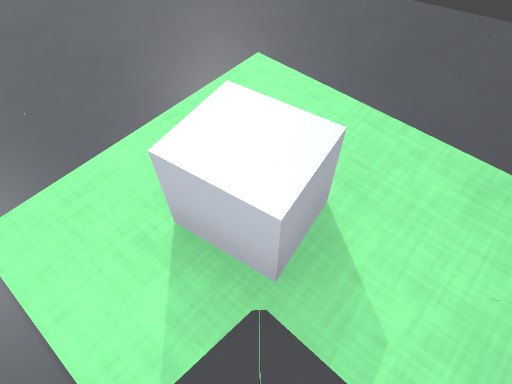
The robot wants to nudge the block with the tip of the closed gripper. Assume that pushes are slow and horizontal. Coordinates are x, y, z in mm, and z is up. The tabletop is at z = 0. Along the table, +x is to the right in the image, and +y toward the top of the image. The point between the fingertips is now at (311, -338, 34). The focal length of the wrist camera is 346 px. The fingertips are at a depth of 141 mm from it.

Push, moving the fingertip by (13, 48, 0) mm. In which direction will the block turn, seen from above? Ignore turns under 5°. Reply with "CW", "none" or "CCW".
CCW

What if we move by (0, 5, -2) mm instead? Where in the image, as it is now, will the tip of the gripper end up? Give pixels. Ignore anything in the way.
(259, 313)
